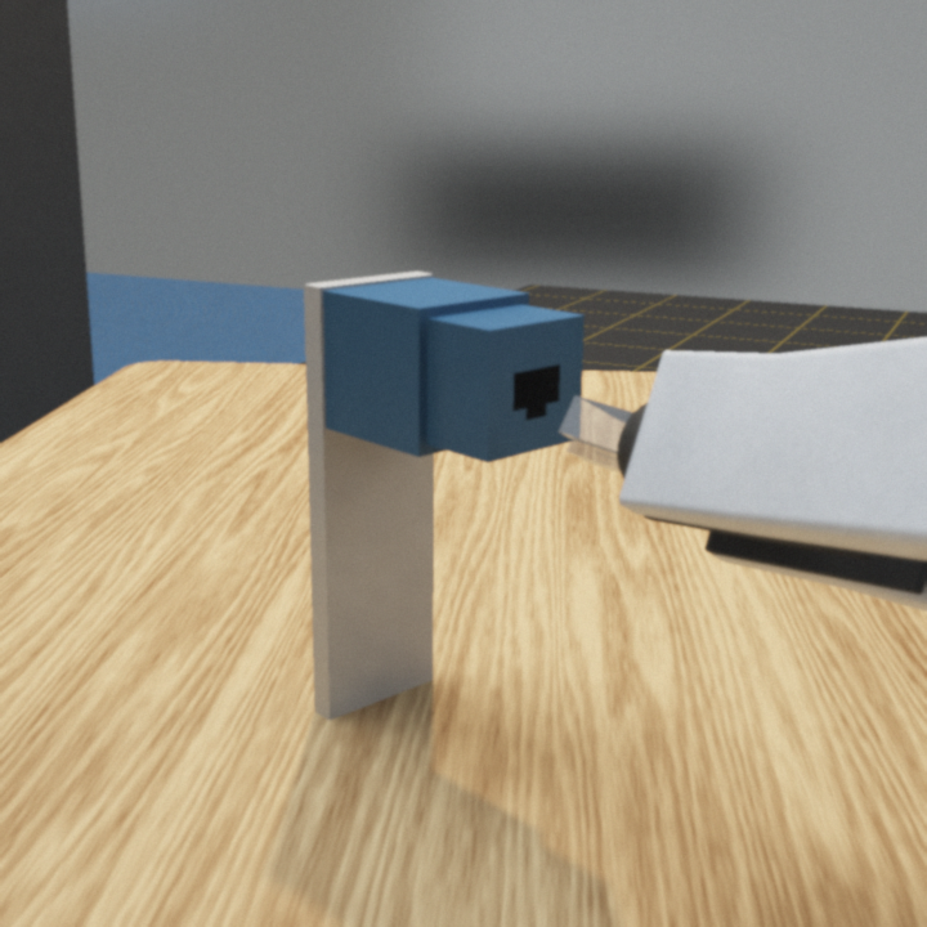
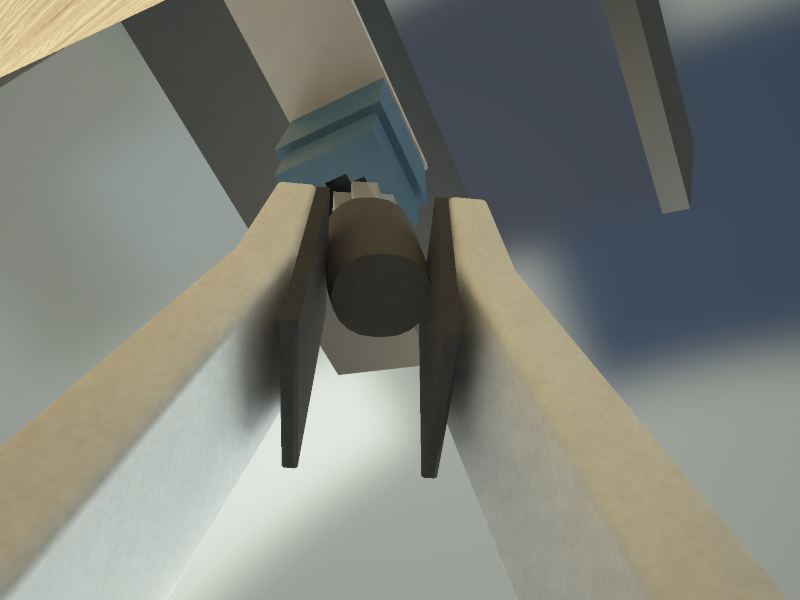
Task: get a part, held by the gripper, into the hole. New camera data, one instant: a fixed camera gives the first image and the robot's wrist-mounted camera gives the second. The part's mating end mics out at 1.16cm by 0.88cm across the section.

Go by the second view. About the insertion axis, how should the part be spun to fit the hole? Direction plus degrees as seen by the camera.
CCW 30°
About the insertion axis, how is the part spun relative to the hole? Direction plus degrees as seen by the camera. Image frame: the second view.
CW 30°
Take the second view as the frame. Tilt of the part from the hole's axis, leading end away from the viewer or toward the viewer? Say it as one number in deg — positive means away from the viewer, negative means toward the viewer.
5
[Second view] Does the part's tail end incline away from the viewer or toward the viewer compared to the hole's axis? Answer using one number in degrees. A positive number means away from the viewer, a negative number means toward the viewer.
-5
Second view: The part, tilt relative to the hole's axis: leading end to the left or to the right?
Left
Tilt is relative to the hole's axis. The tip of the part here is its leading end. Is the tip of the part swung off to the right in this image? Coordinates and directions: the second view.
No.
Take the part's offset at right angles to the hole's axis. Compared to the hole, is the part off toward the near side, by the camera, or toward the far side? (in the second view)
Toward the near side, 5.8 mm.
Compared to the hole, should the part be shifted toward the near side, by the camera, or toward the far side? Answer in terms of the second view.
Toward the far side, 5.8 mm.
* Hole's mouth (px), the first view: [537, 387]
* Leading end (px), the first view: [588, 426]
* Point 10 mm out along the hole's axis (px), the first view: [578, 397]
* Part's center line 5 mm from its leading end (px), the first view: [608, 432]
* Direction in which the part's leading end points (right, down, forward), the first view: [-0.57, -0.23, 0.79]
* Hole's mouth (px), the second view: [347, 200]
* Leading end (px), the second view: [362, 209]
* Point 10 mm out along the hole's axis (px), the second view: [343, 217]
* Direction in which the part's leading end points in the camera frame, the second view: [-0.12, -0.43, 0.89]
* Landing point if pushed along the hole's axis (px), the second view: [367, 179]
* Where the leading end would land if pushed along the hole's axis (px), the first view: [512, 407]
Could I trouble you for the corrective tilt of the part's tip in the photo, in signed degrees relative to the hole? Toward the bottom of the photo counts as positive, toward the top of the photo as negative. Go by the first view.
+2°
